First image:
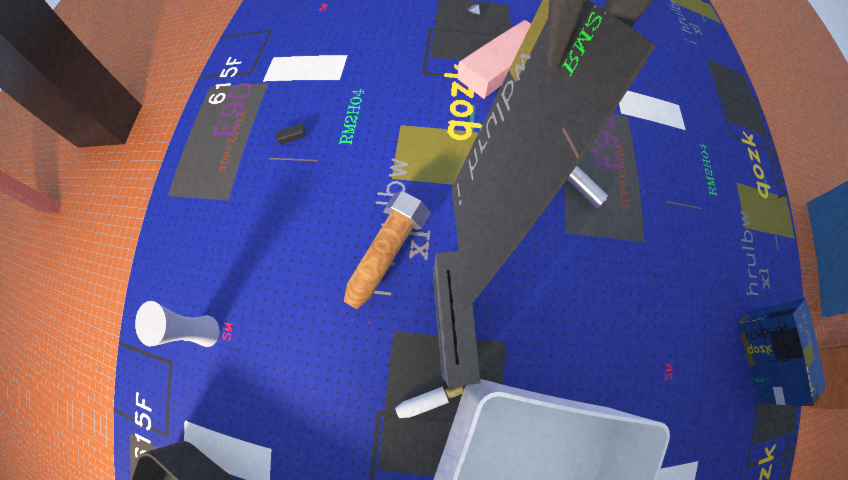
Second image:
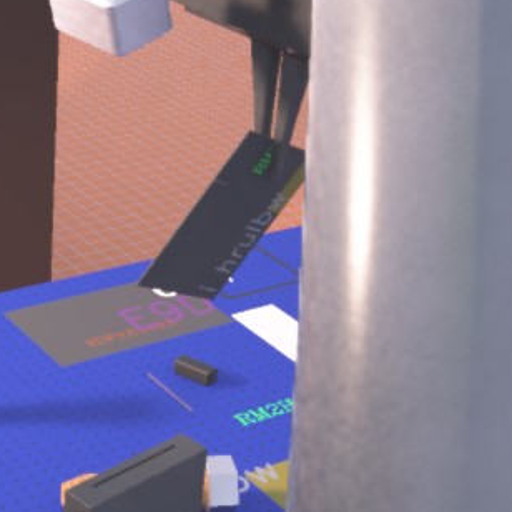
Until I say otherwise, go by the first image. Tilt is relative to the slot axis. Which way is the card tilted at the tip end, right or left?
Left
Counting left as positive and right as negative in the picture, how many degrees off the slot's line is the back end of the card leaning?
-17.7°
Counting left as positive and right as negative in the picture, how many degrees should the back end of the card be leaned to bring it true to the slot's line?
17.7°
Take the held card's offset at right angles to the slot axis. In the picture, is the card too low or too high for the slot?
It's too high in the picture.
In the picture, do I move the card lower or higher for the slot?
Move it lower in the picture.
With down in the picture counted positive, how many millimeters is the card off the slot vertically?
-20 mm
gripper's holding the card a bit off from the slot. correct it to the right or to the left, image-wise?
to the right
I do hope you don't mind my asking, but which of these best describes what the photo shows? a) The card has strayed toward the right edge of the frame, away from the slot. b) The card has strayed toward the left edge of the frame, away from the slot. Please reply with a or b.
b
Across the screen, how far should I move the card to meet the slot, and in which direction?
4 mm to the right
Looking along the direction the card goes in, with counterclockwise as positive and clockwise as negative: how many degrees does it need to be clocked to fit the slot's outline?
7.2°
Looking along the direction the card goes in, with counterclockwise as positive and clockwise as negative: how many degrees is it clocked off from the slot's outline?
-7.2°
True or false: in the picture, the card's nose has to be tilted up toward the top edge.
True
